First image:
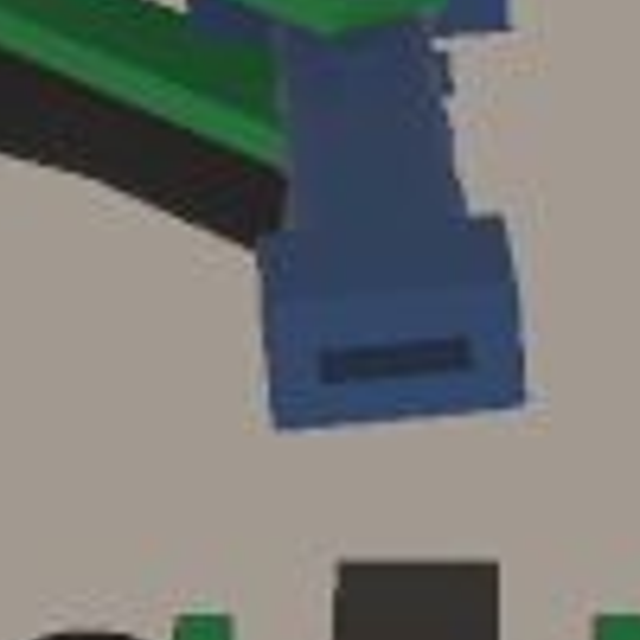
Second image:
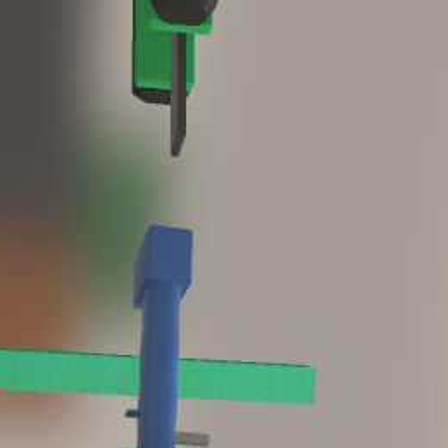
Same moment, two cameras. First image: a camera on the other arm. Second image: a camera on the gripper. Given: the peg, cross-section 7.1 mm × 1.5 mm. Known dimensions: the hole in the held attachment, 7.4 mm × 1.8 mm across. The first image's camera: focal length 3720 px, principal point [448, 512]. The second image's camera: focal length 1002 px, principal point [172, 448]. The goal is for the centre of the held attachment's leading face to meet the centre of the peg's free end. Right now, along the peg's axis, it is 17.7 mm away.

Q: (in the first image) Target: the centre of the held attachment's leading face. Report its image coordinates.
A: [395, 360]

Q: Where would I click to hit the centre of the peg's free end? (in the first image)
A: [417, 571]

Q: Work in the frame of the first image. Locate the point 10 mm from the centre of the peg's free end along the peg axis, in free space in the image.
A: [418, 474]

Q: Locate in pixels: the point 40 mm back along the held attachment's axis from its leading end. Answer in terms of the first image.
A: [356, 61]

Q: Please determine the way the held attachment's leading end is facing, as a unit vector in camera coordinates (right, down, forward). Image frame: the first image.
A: [0.07, 0.47, -0.88]

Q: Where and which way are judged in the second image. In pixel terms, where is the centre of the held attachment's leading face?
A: [163, 244]

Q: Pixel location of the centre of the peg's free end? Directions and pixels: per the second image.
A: [177, 147]

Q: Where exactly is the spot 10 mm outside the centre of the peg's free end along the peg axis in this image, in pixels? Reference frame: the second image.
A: [177, 204]

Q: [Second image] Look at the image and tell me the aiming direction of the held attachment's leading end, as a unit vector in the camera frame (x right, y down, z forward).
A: [0.03, -0.96, 0.28]

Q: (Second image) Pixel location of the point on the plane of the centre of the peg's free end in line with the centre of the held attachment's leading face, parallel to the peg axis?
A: [163, 142]

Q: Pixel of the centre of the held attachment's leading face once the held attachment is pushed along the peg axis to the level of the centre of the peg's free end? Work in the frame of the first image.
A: [389, 520]

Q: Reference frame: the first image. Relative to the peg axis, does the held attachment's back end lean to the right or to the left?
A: Left

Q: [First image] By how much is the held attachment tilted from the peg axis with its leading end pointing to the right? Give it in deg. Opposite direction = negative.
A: 4

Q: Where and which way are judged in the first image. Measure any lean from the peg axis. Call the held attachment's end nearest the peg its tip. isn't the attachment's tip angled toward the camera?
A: no

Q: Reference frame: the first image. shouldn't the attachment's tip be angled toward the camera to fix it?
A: yes

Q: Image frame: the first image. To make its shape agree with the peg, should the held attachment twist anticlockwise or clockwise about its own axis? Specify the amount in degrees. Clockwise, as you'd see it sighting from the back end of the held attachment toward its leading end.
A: Anticlockwise, 4°

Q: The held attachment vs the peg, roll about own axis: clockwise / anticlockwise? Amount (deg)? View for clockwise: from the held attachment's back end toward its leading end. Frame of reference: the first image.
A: Clockwise, 4°

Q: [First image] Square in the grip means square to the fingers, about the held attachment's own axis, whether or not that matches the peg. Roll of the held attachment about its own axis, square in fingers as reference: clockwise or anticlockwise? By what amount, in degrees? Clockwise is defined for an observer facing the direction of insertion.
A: Clockwise, 13°

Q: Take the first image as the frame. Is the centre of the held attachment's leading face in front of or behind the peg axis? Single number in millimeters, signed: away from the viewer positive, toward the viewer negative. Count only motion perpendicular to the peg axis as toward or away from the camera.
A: -2

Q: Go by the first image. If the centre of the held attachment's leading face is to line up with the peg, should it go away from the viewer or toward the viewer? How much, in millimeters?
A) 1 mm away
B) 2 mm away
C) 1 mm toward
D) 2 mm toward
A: B

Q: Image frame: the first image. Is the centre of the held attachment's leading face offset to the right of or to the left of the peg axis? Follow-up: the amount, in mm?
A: Left, 1 mm

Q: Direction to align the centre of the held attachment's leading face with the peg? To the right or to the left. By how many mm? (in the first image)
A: Right, 1 mm

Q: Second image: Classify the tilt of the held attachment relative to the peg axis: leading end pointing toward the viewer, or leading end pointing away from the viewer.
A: Away

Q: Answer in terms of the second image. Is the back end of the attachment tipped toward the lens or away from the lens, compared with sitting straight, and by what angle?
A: Toward the lens, 4°
